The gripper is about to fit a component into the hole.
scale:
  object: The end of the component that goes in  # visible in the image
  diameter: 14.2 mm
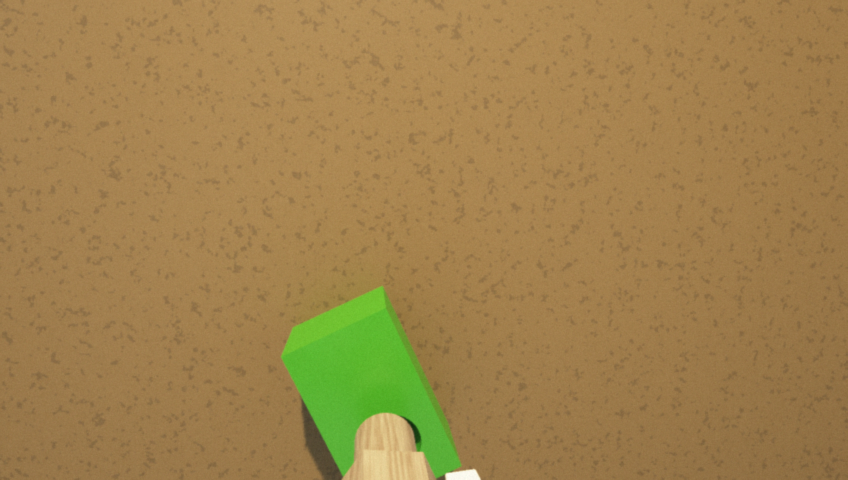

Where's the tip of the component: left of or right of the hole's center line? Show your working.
Leading end at (384, 441), hole at (391, 443)
Gap along the axis ≈ 9.5 mm
Pushed straight in, it lands at (383, 423)
Its miss has a component of 6.3 px left
Scale that way ≈ 3.96 px/mm
Offset = 6.3 / 3.96 = 1.6 mm
Answer: left

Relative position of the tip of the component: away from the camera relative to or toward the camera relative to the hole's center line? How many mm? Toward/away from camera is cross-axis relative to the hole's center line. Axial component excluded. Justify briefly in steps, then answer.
Leading end at (384, 441), hole at (391, 443)
Gap along the axis ≈ 9.5 mm
Pushed straight in, it lands at (383, 423)
Its miss has a component of 20.4 px toward the camera
Scale that way ≈ 3.72 px/mm
Offset = 20.4 / 3.72 = 5.5 mm
Answer: toward, 5.5 mm
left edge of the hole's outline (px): (361, 446)
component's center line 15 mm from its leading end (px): (387, 474)
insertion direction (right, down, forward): [-0.10, -0.14, 0.99]
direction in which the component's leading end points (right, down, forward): [-0.10, -0.14, 0.99]
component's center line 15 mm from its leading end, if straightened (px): (387, 474)
